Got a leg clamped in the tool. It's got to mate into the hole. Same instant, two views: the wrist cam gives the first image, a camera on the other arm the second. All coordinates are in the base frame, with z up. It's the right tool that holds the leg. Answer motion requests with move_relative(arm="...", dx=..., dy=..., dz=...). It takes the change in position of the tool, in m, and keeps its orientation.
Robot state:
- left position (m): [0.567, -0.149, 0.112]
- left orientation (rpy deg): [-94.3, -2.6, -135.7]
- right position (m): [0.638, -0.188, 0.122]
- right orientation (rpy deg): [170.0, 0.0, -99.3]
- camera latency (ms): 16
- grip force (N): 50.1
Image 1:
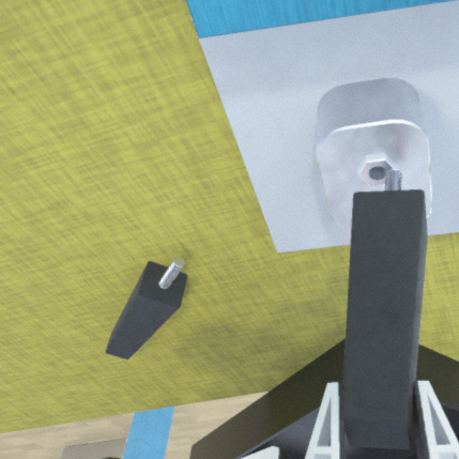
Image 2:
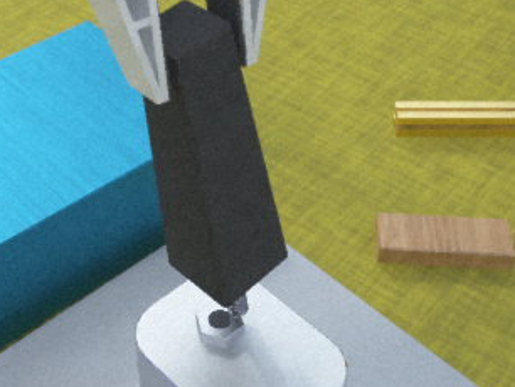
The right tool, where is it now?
[0.638, -0.188, 0.122]
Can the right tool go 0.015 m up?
move_relative(arm="right", dx=0.000, dy=0.000, dz=0.015)
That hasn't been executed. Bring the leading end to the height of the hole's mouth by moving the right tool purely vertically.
move_relative(arm="right", dx=0.000, dy=0.000, dz=-0.001)
